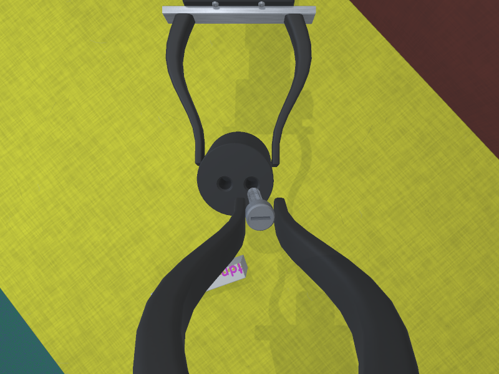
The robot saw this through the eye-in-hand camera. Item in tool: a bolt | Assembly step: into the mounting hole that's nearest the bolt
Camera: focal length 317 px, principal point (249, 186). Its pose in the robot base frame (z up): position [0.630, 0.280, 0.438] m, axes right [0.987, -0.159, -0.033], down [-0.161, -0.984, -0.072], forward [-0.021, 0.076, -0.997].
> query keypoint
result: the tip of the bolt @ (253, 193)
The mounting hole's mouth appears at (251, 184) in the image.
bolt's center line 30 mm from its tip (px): (259, 214)
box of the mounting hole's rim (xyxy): [245, 178, 258, 190]
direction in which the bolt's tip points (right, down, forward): [-0.09, -0.35, 0.93]
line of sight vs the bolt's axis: 22 degrees
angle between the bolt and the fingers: 5 degrees
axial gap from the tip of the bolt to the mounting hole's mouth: 26.5 mm
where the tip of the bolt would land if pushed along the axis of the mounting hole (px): (254, 179)
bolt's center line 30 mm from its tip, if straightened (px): (252, 213)
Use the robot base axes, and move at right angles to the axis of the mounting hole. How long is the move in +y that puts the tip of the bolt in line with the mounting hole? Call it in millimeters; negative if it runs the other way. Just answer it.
-3.0
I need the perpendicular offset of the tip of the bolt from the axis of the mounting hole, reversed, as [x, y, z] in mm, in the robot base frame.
[-2.1, -3.0, -1.4]
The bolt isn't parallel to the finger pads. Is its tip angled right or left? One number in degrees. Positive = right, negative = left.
-5
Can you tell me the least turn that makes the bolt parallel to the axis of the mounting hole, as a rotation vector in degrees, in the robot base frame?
[-1, -6, -3]
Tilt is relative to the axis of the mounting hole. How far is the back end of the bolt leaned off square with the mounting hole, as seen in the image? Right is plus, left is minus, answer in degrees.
7°
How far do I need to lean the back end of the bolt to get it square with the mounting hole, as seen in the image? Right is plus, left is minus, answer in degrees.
-7°
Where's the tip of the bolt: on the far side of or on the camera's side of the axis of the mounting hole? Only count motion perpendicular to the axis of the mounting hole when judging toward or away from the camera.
camera's side
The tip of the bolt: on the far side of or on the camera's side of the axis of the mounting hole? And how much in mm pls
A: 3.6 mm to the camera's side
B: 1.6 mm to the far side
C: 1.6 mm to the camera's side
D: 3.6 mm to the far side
A
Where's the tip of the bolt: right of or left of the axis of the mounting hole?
right
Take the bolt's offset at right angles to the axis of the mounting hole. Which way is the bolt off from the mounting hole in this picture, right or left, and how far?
Right, 1.4 mm
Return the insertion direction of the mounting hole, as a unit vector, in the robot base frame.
[0.06, 0.40, -0.91]
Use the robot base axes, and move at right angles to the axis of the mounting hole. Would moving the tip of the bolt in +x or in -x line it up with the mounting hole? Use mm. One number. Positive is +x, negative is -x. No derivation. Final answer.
-2.1
